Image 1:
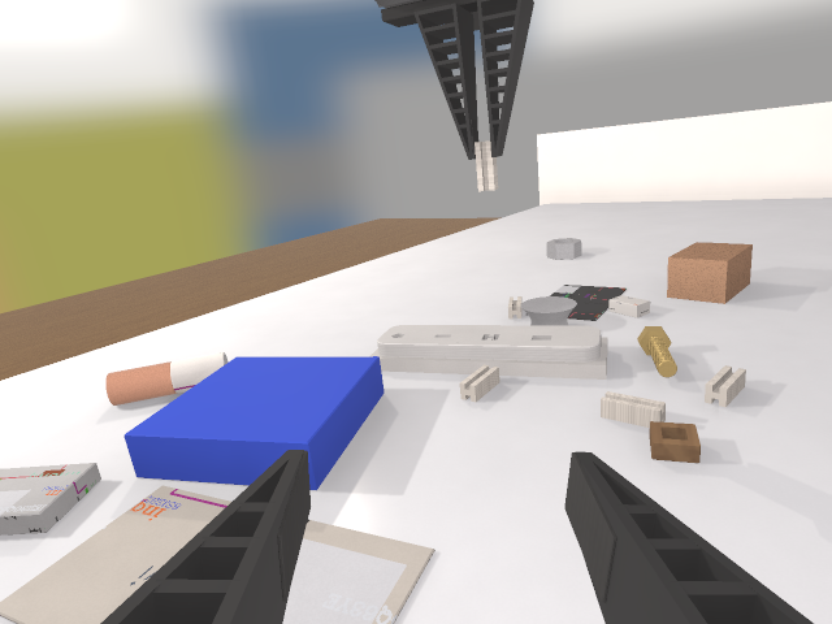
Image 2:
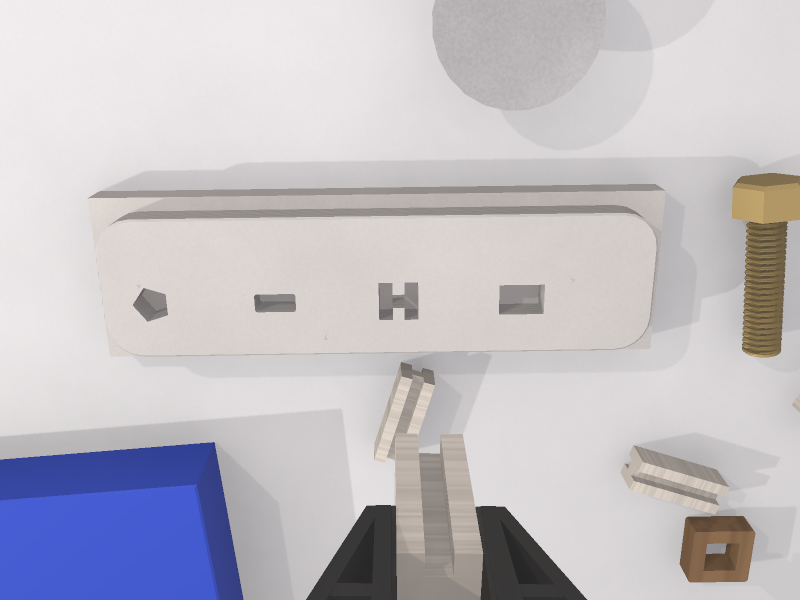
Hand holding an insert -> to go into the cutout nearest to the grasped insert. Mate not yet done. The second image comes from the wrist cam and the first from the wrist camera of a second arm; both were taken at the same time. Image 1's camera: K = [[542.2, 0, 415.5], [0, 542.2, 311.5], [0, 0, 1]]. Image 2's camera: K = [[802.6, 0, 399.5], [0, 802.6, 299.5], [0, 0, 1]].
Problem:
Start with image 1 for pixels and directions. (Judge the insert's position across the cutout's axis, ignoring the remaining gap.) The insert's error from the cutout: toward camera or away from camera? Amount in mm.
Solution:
Away from camera, 6 mm.
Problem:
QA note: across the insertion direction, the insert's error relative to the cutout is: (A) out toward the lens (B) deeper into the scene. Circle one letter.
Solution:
B
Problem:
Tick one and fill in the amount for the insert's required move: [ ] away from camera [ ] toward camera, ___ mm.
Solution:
Toward camera, 6 mm
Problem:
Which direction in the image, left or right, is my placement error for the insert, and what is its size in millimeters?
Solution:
Right, 5 mm
